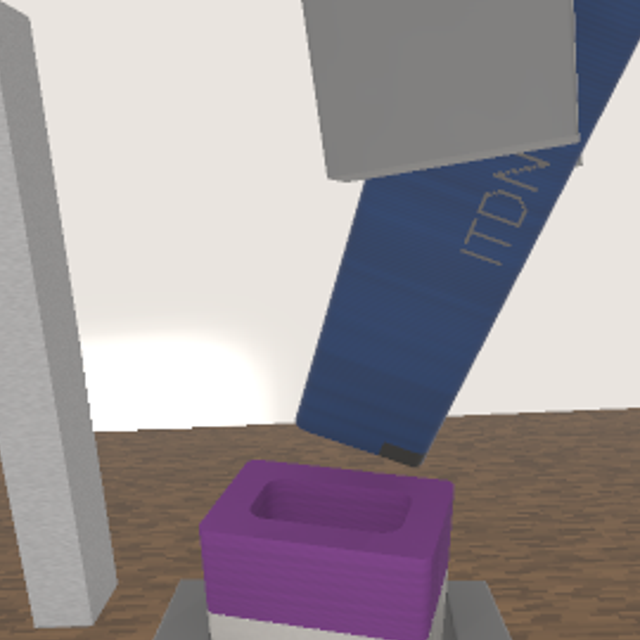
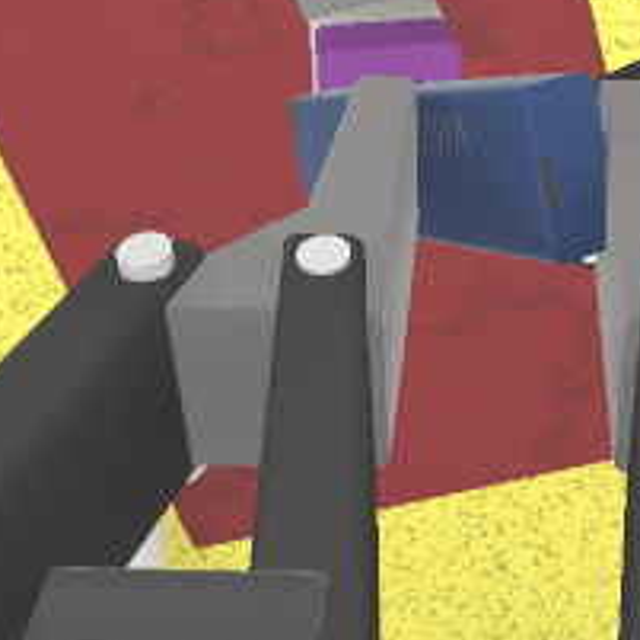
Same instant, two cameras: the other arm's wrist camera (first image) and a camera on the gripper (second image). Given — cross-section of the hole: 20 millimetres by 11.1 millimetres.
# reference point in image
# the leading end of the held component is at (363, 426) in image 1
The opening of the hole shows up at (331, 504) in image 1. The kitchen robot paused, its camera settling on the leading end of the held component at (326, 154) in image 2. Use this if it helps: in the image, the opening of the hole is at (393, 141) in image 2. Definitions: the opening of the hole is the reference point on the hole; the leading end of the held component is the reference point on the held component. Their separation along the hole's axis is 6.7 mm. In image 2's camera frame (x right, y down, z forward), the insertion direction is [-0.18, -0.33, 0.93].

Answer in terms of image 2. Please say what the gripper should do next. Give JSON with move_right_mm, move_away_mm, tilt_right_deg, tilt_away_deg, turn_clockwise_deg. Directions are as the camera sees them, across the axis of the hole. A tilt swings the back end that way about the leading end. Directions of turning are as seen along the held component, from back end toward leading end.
{"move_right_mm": 9.9, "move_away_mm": 3.2, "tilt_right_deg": -24, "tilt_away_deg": 18, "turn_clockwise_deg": 4}
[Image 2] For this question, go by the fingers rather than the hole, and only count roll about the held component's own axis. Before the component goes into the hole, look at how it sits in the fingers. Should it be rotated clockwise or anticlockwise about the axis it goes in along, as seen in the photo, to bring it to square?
It should be rotated clockwise.
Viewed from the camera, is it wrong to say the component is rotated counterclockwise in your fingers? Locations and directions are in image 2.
No
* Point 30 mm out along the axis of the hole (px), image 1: (329, 265)
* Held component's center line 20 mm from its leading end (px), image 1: (407, 316)
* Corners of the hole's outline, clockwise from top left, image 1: (270, 476), (415, 493), (399, 535), (243, 515)
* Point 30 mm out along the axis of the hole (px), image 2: (419, 236)
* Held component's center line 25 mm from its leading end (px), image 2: (406, 158)
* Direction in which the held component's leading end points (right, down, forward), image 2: [-0.51, 0.05, 0.86]
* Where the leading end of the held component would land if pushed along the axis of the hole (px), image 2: (323, 135)
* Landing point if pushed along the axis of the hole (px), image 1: (362, 471)
